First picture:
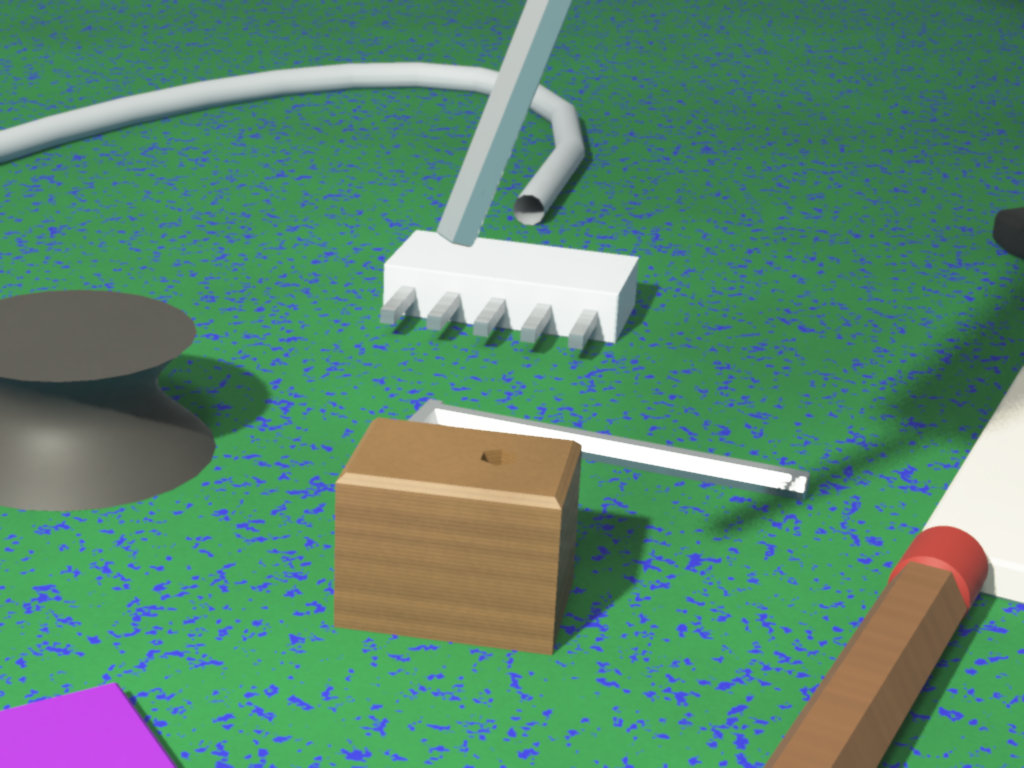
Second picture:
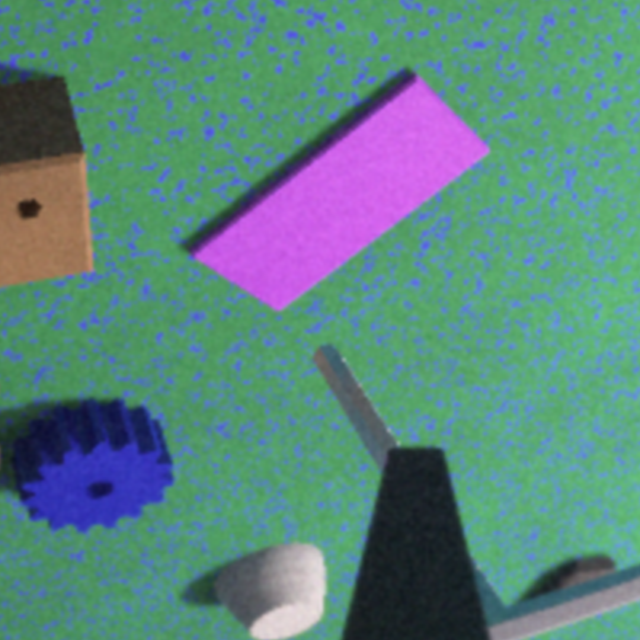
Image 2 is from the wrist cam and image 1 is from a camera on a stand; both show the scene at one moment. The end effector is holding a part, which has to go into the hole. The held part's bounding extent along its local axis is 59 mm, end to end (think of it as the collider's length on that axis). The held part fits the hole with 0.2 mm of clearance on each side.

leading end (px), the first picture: (455, 238)
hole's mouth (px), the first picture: (498, 457)
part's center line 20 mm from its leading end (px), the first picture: (533, 41)
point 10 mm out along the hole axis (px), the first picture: (502, 380)
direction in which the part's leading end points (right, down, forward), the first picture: [-0.36, 0.84, 0.40]
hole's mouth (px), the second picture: (27, 209)
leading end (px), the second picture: (325, 354)
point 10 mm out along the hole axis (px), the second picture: (38, 255)
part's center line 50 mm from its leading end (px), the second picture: (471, 585)
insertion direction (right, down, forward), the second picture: [-0.37, -0.62, 0.69]
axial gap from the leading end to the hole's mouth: 39 mm
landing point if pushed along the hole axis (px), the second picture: (247, 171)
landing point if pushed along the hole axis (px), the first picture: (441, 603)

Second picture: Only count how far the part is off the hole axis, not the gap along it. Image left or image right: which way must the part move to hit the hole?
Image left

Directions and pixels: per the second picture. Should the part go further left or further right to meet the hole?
left

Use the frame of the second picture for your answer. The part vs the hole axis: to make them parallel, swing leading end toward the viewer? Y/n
yes

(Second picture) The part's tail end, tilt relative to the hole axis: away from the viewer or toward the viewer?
toward

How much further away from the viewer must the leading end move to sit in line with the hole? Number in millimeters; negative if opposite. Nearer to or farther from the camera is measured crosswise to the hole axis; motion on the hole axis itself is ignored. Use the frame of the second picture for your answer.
-7

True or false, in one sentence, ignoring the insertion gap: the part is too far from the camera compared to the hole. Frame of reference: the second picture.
True, it is too far from the camera.

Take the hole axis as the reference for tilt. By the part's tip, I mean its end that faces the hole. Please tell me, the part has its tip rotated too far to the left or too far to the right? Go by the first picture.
Too far to the left.

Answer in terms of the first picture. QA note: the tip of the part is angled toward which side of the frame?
Left

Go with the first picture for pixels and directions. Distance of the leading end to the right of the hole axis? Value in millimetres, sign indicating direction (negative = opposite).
-6

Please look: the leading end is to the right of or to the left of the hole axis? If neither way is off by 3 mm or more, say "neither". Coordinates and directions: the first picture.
left
